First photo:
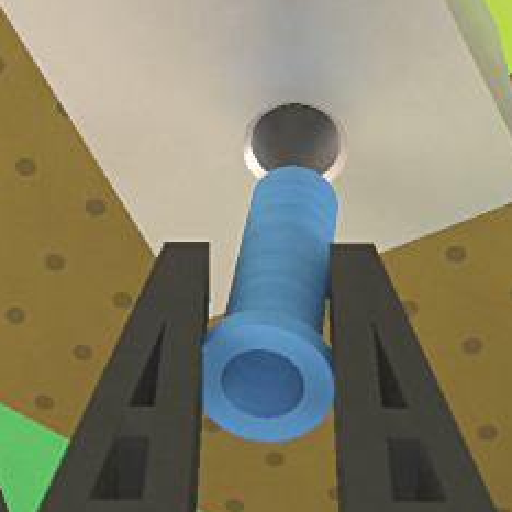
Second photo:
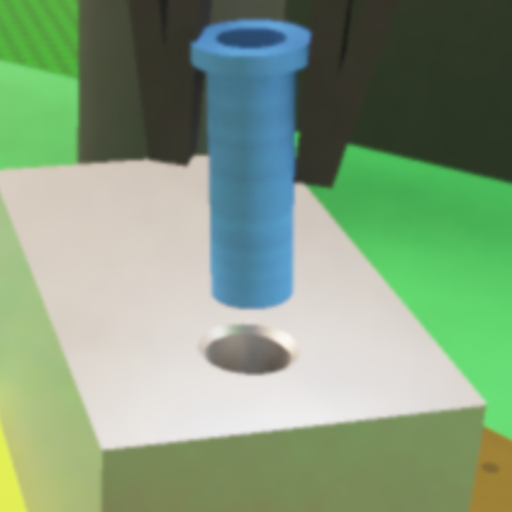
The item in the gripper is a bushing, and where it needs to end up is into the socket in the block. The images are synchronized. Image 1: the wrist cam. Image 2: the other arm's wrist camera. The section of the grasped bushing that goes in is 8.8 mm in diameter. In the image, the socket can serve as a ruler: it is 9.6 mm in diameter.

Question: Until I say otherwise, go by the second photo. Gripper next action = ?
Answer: Tilt the bushing's rear end 4° to the right, pivoting on its tip. Move the bushing 1.8 mm away from the viewer. Then slide it straight in.
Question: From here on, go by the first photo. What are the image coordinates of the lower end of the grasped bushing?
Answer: (294, 204)
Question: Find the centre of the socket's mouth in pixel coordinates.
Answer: (295, 147)
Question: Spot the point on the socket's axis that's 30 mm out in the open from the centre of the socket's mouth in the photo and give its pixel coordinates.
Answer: (287, 327)
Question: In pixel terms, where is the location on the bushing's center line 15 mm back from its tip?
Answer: (278, 292)
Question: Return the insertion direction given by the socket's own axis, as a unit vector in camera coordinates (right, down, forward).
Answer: [0.05, -0.39, 0.92]
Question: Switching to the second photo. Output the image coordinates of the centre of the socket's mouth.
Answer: (248, 348)
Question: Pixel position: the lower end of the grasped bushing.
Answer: (251, 291)
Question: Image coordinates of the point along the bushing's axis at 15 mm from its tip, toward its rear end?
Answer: (251, 159)
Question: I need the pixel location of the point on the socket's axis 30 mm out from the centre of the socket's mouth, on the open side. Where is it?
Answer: (268, 90)
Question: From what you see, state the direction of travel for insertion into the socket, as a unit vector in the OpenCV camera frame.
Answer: [-0.03, 0.87, 0.49]
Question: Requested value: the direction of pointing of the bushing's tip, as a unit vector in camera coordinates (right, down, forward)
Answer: [0.04, 0.89, 0.46]
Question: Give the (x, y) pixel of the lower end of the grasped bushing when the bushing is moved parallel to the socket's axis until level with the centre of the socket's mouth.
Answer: (246, 356)
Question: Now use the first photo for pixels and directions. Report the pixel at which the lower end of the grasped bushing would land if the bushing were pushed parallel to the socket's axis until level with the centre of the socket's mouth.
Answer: (296, 161)
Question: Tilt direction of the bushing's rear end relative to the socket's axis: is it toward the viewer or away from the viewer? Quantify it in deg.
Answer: 1° toward
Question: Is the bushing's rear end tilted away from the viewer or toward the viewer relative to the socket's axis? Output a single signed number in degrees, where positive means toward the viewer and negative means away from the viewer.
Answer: 1
